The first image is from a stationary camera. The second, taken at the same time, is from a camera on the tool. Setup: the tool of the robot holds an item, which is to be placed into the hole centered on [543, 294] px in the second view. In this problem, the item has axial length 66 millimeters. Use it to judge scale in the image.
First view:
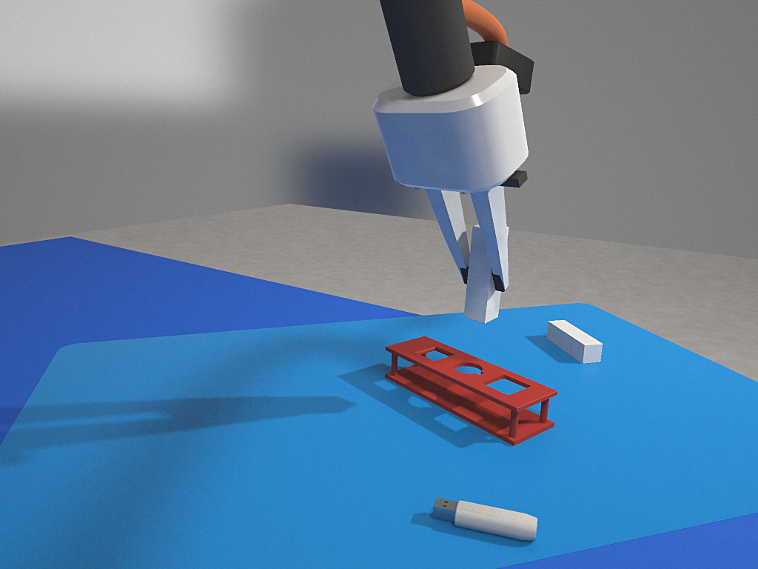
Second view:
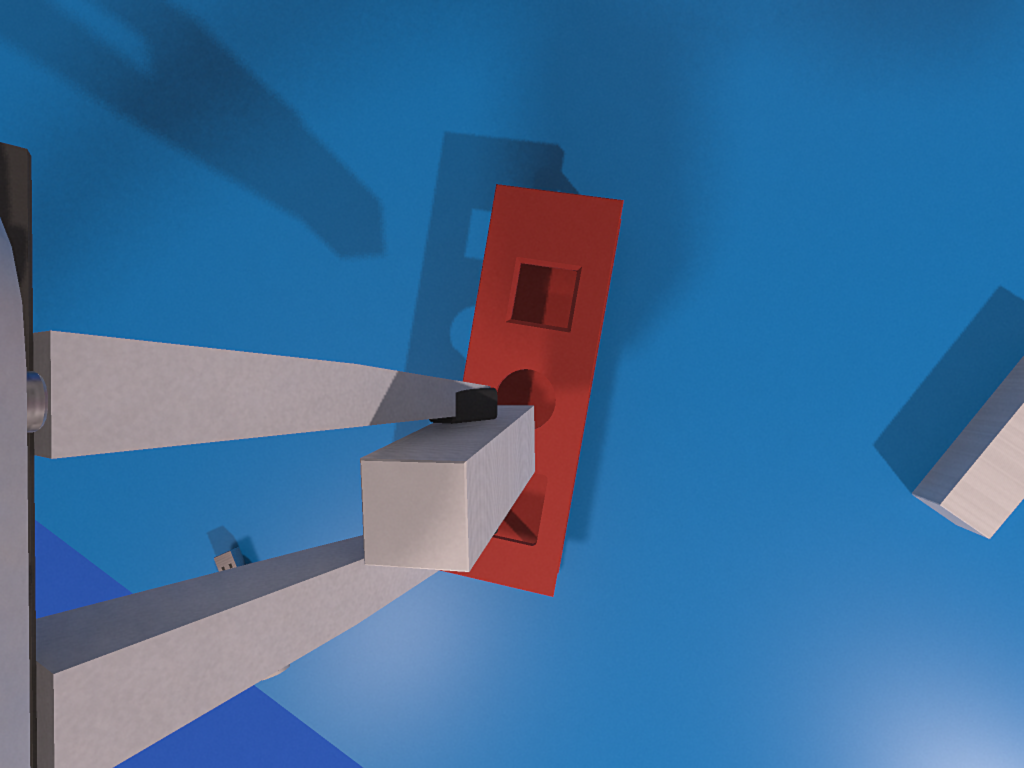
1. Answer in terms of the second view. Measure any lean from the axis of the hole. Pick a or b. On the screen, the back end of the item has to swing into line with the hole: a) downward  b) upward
b

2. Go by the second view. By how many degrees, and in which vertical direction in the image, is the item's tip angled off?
4.6° up

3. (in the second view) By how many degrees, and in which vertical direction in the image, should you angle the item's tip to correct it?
4.6° down

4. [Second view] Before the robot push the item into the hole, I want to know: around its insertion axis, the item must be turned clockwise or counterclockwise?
Clockwise

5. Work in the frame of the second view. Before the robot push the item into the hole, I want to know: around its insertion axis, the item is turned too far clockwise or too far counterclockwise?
Too far counterclockwise

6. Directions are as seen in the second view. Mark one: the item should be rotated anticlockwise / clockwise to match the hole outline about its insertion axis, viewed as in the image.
clockwise

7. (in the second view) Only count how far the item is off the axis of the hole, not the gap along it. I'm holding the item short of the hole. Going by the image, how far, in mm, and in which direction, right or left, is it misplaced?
6.8 mm, left

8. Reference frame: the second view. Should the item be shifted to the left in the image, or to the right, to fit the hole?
It should be shifted to the right.

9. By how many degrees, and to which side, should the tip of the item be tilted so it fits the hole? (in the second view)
2.5° to the left

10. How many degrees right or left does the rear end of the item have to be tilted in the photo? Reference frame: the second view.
2.5° right.

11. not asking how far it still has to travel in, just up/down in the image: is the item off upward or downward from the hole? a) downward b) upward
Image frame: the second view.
a

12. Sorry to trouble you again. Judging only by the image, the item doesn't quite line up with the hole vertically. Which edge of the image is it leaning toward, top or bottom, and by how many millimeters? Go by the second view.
Bottom, 43.7 mm
